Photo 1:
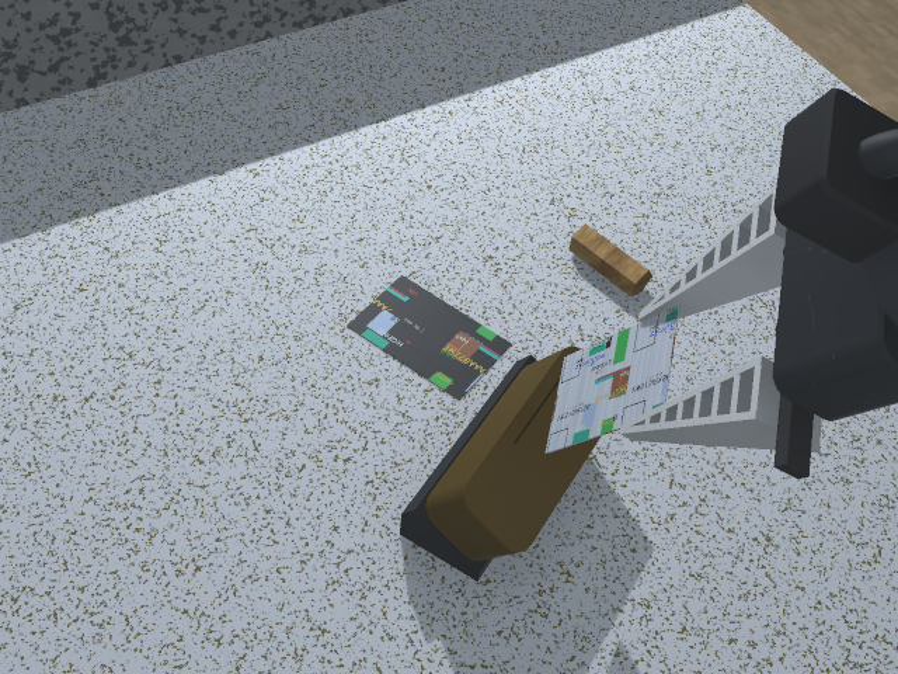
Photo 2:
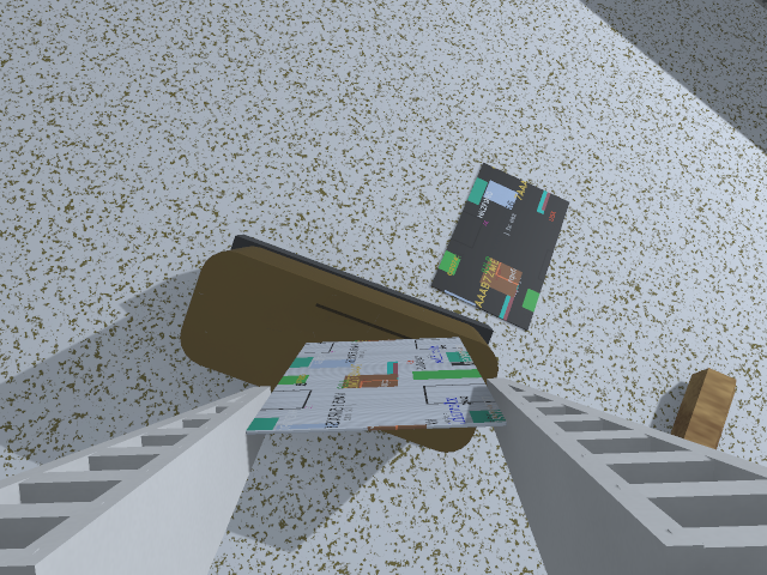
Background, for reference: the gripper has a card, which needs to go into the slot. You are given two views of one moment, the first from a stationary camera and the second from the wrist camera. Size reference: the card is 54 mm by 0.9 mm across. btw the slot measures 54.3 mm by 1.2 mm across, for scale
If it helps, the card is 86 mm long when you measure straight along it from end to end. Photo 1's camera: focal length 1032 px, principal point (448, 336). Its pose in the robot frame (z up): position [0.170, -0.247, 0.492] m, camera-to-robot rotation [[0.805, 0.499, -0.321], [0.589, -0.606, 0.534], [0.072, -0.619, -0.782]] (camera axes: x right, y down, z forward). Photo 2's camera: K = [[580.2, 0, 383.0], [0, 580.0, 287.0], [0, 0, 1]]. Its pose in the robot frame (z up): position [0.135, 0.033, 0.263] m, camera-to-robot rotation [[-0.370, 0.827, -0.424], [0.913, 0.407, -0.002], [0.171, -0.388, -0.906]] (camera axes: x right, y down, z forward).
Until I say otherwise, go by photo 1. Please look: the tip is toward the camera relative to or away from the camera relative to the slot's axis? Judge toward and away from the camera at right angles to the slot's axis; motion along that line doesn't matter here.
Away
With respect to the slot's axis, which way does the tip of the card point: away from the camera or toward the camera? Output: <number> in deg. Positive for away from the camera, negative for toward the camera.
0
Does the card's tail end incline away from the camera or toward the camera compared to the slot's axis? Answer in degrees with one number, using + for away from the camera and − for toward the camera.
0
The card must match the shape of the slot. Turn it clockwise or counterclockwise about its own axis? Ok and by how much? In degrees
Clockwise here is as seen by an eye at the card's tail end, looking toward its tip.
Clockwise, 23°
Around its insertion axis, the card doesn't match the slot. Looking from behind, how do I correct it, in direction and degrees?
Clockwise by 23°
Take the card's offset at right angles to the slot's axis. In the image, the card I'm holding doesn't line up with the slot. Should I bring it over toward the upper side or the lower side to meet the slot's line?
upper
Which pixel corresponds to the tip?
(555, 404)
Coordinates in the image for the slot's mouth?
(540, 406)
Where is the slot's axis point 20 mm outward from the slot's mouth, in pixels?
(564, 397)
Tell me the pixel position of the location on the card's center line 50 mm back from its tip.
(619, 379)
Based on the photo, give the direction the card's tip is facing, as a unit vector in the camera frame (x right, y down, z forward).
[-0.50, 0.29, 0.81]
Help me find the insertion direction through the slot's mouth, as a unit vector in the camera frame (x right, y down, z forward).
[-0.51, 0.29, 0.81]
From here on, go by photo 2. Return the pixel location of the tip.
(382, 341)
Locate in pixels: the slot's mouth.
(384, 330)
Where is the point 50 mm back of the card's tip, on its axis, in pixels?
(379, 380)
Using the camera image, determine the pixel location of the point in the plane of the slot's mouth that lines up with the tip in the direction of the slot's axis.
(383, 335)
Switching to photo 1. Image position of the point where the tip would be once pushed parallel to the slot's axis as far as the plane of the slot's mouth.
(543, 409)
